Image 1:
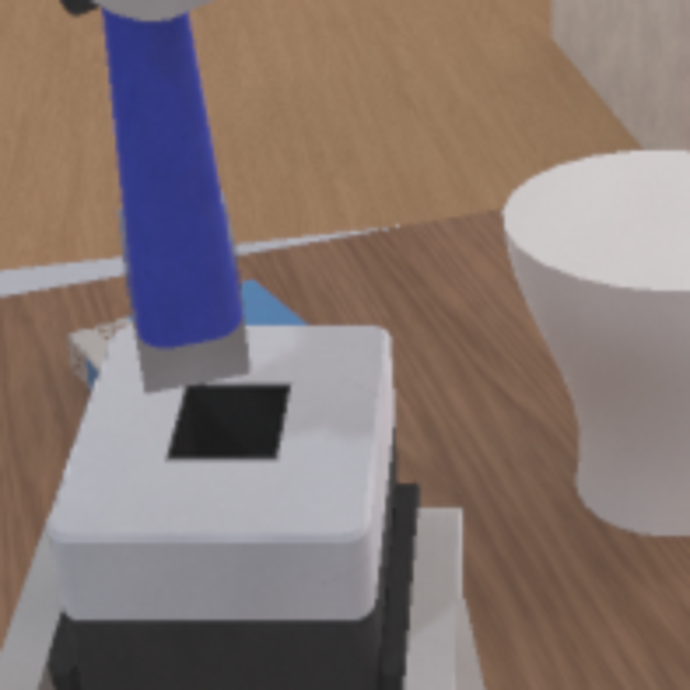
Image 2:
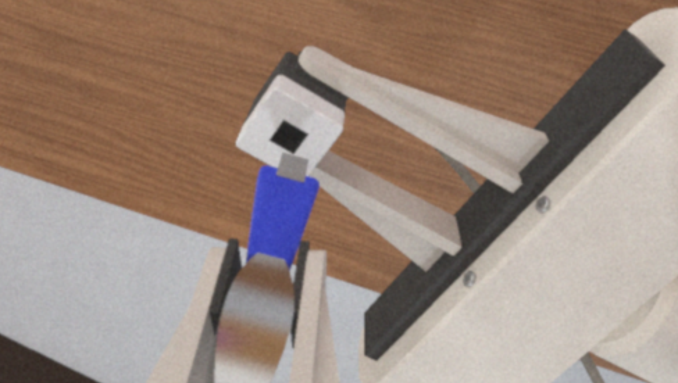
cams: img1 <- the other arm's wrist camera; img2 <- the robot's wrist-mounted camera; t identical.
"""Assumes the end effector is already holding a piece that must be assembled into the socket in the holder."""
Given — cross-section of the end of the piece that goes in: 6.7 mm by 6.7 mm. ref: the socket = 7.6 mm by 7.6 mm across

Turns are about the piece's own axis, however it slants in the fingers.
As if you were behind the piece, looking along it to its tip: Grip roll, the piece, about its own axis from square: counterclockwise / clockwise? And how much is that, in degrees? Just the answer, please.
Clockwise, 16°

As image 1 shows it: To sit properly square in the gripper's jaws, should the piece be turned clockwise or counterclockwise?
Counterclockwise

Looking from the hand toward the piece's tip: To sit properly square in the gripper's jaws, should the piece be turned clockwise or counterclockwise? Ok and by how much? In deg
Counterclockwise, 16°

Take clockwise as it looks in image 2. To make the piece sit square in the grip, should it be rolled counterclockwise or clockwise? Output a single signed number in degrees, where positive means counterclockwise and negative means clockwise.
16
